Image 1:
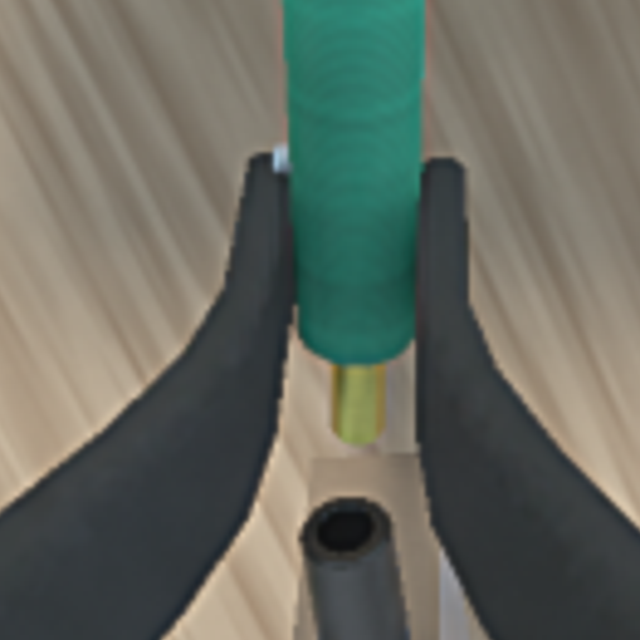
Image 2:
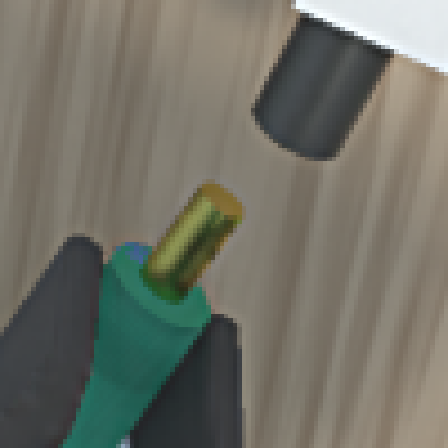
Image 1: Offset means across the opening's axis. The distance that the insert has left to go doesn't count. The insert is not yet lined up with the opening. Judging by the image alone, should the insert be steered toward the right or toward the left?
Toward the left

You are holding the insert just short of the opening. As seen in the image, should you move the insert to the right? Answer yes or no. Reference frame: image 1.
No

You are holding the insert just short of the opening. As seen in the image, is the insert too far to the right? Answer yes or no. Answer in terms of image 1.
Yes

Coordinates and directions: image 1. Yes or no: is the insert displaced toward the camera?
No

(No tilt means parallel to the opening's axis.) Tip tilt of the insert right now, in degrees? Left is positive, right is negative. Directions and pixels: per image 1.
+7°

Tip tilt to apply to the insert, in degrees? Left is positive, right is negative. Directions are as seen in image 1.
-7°

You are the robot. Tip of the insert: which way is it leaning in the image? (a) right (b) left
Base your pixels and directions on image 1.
b
